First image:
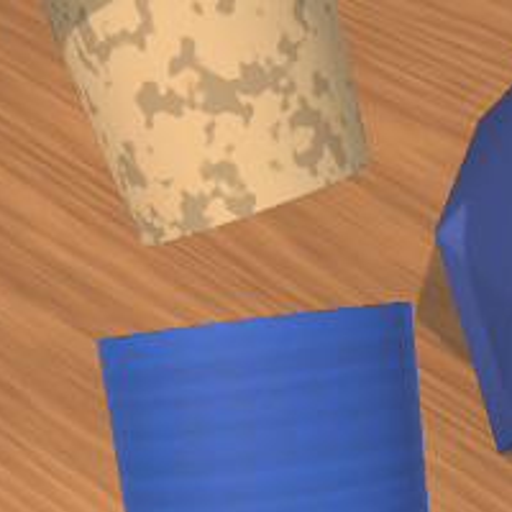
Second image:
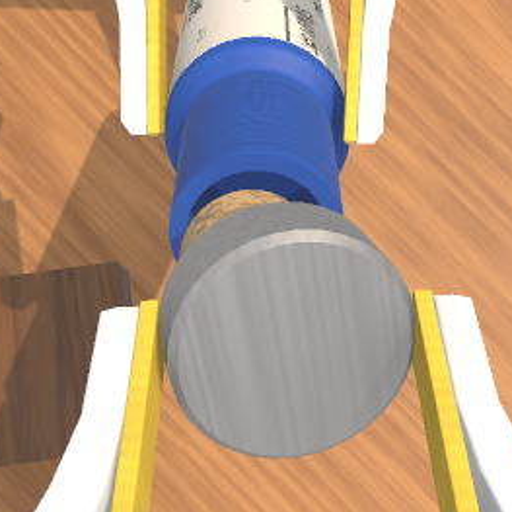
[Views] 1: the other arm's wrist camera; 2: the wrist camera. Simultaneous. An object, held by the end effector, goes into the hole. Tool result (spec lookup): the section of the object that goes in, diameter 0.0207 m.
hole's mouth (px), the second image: (257, 236)

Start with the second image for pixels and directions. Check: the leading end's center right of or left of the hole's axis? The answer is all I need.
left

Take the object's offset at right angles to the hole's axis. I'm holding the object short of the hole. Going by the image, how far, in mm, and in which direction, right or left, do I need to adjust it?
1 mm, right

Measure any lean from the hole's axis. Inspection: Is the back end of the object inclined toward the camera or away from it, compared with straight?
The back end is inclined 11° toward the camera.

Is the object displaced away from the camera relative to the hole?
No

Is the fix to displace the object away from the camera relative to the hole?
Yes
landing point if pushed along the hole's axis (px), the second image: (248, 224)
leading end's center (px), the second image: (248, 256)
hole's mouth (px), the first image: (254, 321)
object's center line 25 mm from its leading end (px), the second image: (288, 336)
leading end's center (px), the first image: (254, 202)
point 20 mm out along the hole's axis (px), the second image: (256, 315)

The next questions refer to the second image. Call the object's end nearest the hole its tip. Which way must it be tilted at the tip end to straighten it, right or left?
right
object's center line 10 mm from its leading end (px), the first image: (211, 64)
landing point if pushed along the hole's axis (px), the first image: (268, 319)
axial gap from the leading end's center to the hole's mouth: 9 mm
